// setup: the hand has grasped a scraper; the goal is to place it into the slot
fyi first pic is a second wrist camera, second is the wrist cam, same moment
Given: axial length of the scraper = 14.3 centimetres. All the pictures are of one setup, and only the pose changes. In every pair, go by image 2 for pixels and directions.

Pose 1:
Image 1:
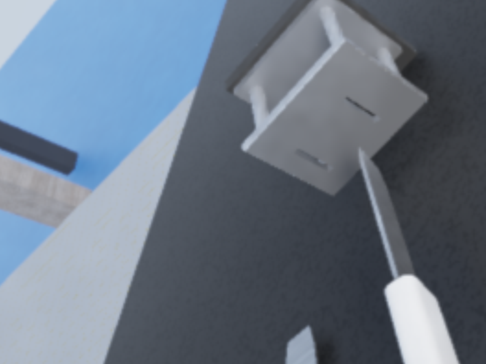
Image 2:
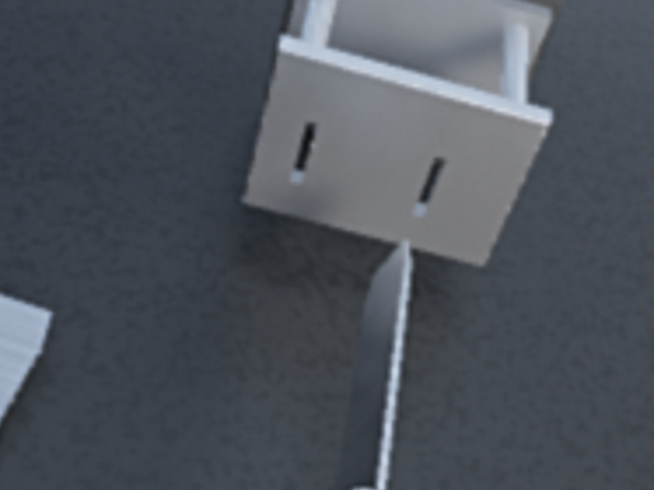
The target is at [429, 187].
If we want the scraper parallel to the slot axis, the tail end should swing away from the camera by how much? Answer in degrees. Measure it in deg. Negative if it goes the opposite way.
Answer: 3

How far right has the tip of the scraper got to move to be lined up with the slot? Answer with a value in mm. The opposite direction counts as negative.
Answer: 5

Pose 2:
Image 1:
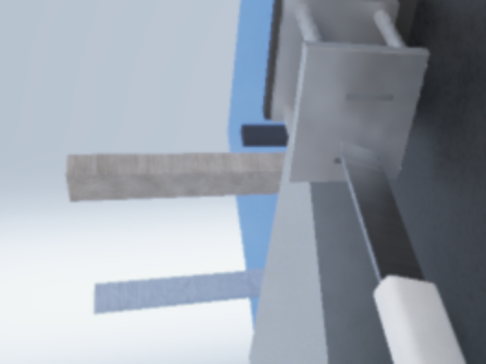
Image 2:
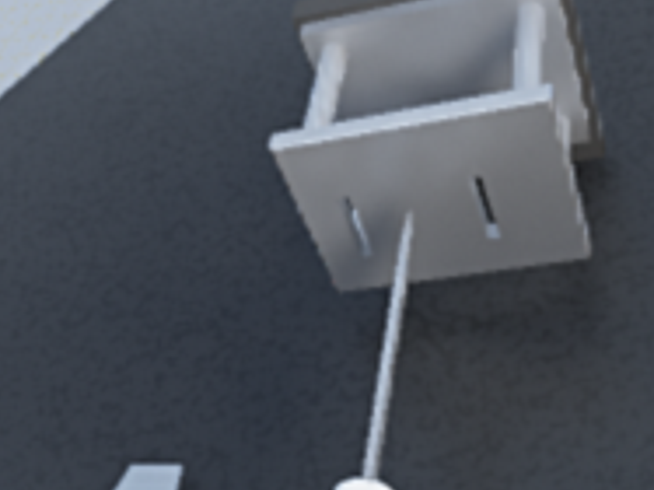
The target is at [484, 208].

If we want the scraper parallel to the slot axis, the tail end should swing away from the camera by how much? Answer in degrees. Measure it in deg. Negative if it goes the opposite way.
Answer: 2

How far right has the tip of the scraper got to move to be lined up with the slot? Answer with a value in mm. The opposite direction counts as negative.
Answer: 13

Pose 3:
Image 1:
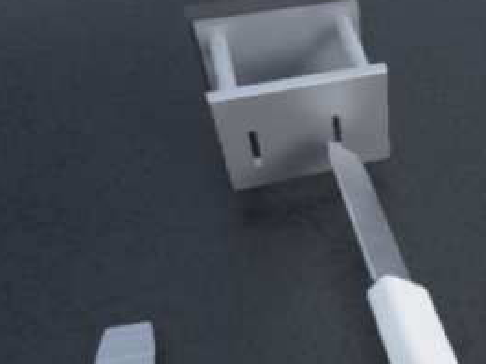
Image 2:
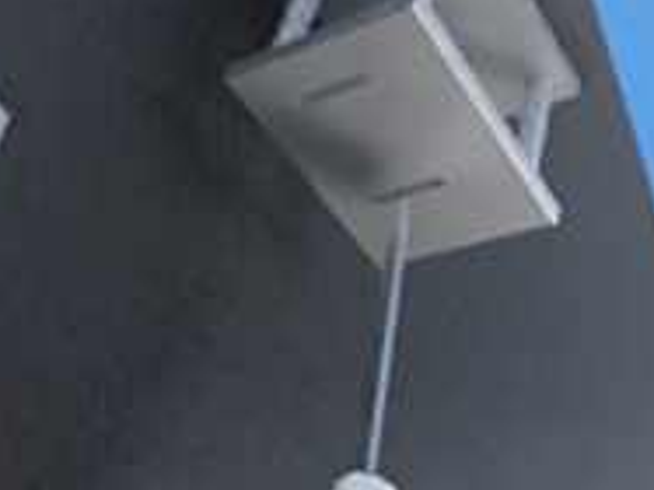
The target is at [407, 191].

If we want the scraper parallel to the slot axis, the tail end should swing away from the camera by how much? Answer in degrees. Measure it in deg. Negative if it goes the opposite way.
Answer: 4

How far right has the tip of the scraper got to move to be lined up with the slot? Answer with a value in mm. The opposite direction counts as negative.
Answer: 0

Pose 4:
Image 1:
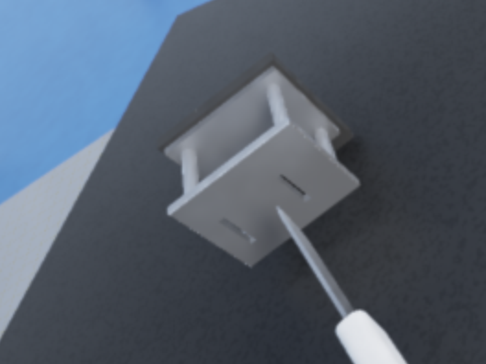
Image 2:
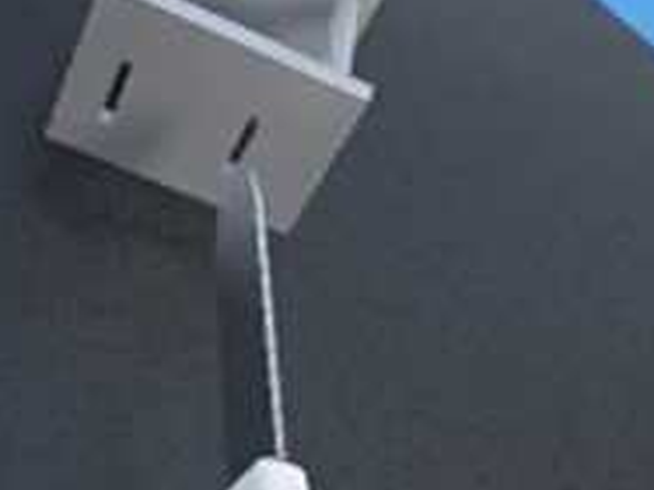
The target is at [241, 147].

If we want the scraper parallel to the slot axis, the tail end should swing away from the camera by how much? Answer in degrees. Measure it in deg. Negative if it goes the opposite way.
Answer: -2

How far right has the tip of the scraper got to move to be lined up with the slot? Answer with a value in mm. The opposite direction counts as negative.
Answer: -1

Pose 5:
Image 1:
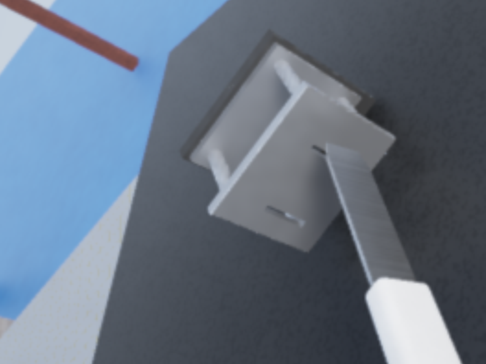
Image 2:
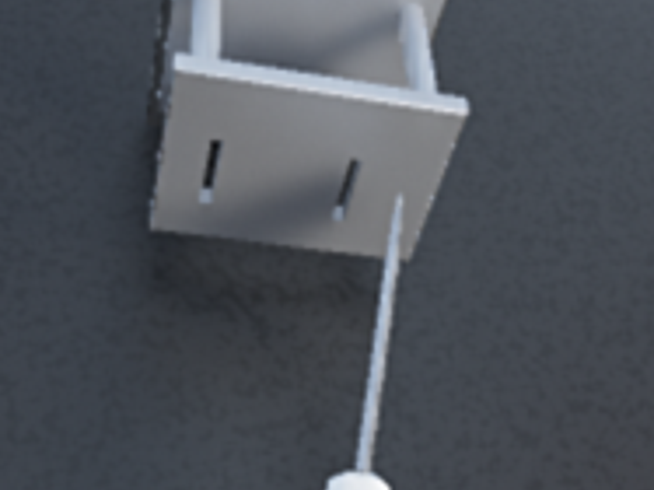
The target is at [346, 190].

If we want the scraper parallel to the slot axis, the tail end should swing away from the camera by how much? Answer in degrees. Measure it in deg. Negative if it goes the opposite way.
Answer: 2

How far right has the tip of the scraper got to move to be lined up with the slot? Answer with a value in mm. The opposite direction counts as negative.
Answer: -9

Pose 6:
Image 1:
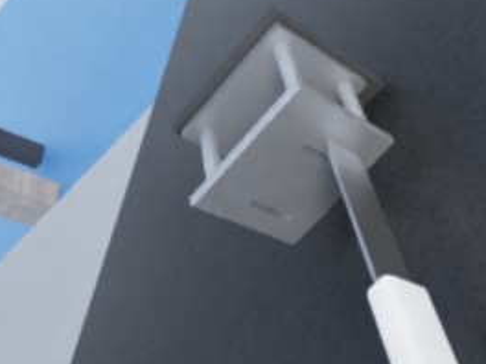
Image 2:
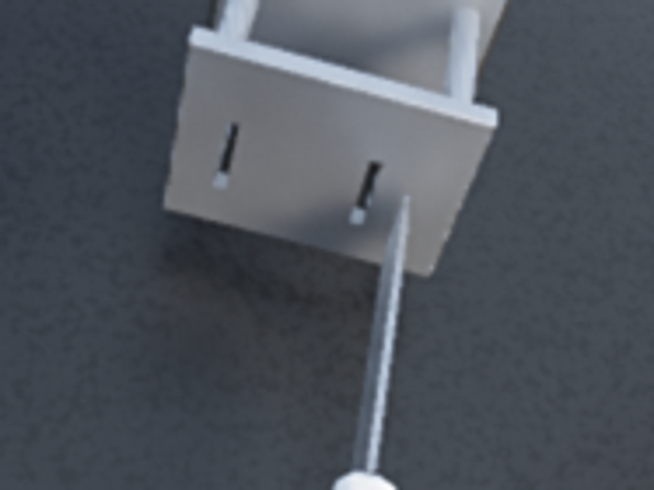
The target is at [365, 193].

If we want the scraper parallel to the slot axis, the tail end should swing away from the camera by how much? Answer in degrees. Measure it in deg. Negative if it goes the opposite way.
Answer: 0

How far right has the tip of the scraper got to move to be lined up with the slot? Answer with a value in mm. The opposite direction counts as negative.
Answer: -6
